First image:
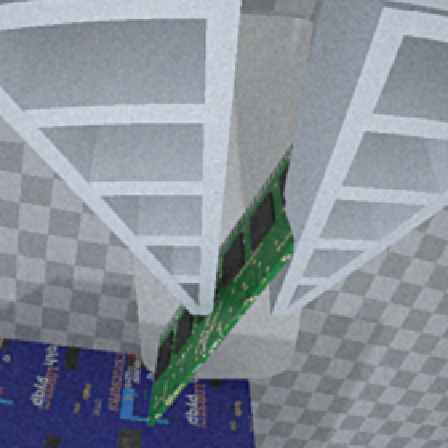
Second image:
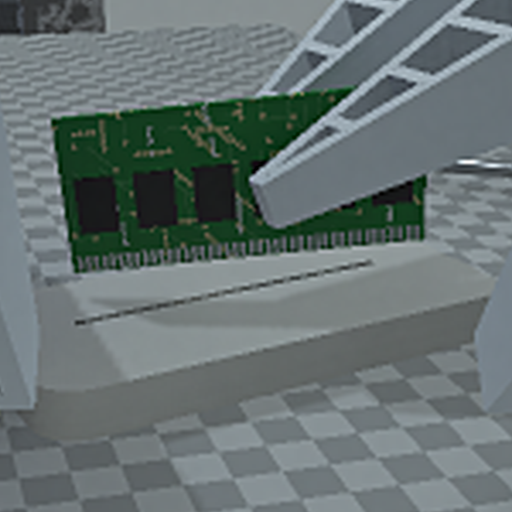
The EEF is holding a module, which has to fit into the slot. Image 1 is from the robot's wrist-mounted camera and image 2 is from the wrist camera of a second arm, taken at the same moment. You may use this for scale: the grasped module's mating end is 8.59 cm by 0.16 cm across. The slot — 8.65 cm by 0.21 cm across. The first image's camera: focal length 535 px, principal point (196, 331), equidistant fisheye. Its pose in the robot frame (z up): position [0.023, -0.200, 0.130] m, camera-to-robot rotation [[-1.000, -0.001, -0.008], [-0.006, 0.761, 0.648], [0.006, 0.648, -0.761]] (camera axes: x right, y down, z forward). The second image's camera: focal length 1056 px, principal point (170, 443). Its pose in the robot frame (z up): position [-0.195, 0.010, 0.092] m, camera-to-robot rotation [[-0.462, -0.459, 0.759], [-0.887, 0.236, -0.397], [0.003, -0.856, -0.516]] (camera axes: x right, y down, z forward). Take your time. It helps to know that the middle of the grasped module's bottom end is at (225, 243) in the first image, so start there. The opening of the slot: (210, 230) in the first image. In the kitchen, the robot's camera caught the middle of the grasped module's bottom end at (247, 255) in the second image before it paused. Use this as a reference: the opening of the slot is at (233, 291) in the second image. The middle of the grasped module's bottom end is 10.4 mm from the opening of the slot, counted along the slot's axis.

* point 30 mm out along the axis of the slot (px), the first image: (213, 287)
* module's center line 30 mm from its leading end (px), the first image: (222, 315)
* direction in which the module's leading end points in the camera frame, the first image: [0.06, -0.71, 0.71]
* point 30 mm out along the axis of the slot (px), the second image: (237, 173)
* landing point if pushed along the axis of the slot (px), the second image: (246, 295)
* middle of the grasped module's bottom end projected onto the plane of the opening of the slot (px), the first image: (223, 226)

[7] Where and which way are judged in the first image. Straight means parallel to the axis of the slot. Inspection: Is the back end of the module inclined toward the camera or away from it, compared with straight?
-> The back end is inclined 4.3° away from the camera.

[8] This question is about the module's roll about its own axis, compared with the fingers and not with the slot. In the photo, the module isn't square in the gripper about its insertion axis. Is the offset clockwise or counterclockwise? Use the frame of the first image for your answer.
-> Clockwise

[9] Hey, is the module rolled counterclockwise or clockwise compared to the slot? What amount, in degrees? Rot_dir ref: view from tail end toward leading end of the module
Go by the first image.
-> clockwise, 26.9 degrees

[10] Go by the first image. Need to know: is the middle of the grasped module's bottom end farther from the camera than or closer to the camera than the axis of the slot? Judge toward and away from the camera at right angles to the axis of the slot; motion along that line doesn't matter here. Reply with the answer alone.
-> closer

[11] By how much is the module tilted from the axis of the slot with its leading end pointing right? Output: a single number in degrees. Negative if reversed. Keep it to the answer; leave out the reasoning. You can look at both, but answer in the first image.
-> 4.0

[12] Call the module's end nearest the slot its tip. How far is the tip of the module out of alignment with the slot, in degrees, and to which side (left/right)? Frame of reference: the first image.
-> 4.0 degrees, right

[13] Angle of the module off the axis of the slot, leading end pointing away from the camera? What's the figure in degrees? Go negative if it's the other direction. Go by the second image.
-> -0.7

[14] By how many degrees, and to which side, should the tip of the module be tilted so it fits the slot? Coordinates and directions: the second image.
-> 5.9° to the left

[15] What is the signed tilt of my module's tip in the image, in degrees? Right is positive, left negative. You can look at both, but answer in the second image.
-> 5.9°
